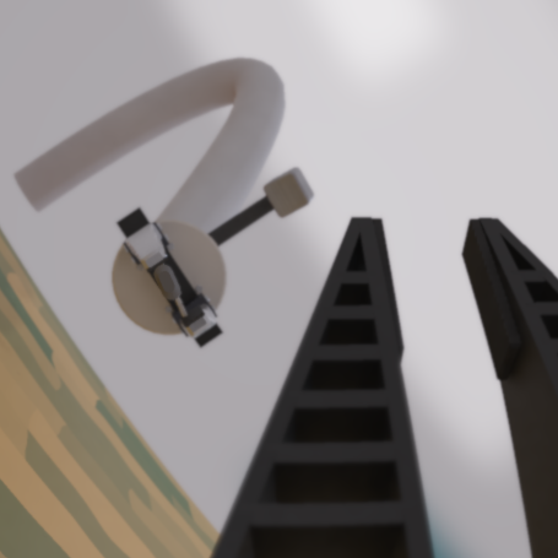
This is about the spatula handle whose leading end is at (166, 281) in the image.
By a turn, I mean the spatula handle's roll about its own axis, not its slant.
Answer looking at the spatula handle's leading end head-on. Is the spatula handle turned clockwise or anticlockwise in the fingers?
clockwise
